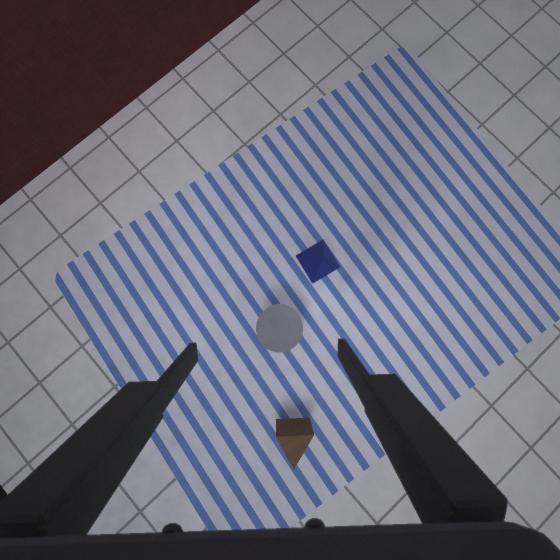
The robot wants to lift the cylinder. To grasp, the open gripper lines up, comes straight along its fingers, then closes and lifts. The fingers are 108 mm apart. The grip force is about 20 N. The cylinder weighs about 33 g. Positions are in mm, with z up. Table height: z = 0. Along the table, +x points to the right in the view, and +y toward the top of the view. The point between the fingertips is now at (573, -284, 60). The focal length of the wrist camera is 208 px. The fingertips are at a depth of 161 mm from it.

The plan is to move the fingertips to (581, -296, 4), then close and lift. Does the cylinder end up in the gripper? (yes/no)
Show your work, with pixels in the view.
Open fingertips: (225, 350) and (330, 347)
Their height above the table: 4 mm
Way in: clear.
The fingers overlap it by 18 mm from their tips.
They meet a corner or a slope.
That's too steep for friction to hold.
Answer: no

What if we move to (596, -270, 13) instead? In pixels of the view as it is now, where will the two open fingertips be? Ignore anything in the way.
(239, 325) and (346, 322)

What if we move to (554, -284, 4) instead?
(199, 337) and (303, 334)
